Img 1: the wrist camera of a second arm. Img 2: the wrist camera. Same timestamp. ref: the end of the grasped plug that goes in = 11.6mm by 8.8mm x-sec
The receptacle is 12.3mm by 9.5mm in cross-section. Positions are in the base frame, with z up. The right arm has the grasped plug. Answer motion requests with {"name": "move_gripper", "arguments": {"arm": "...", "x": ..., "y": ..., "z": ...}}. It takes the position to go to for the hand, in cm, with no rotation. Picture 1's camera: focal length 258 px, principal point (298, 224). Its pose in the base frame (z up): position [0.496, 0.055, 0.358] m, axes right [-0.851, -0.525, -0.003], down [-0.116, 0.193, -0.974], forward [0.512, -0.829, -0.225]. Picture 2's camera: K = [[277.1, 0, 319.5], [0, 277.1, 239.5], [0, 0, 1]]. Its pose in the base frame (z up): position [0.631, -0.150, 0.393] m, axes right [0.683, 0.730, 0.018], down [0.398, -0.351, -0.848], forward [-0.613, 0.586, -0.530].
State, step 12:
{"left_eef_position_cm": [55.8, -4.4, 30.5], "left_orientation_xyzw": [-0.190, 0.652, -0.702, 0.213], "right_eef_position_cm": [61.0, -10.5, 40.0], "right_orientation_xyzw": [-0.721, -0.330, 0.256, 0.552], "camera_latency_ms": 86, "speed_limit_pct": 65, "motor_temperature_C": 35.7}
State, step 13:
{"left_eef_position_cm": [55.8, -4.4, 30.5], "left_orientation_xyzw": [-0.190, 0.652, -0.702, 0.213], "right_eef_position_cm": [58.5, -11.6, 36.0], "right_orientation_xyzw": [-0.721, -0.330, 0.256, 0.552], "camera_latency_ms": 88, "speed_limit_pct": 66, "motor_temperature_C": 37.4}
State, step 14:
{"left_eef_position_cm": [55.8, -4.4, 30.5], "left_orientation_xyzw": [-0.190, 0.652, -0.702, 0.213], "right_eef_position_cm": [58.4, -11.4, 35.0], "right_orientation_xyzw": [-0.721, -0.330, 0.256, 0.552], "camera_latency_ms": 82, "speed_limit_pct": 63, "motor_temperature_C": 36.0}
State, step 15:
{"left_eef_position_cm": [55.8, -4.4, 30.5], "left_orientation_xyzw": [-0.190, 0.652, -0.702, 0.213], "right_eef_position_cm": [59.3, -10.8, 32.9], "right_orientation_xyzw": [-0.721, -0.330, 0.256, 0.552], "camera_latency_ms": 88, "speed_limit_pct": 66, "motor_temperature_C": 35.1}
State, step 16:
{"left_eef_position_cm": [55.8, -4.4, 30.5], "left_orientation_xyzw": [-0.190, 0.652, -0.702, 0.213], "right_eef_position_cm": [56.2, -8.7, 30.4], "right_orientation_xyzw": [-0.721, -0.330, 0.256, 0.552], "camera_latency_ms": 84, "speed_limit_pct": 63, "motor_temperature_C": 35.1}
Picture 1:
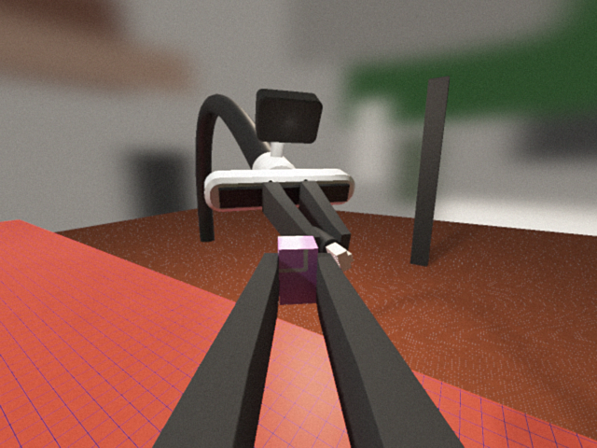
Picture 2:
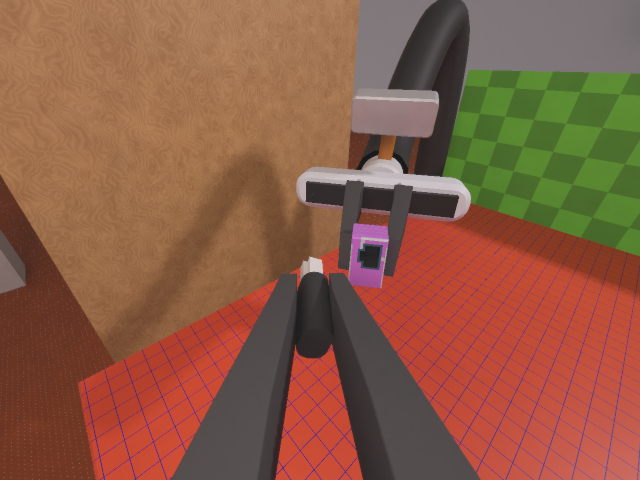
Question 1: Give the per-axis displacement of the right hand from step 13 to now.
[-2.3, 2.9, -5.6]
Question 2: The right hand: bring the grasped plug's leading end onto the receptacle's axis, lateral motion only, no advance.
{"name": "move_gripper", "arguments": {"arm": "right", "x": 58.5, "y": -6.9, "z": 31.2}}
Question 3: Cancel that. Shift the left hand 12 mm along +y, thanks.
{"name": "move_gripper", "arguments": {"arm": "left", "x": 55.8, "y": -3.2, "z": 30.5}}
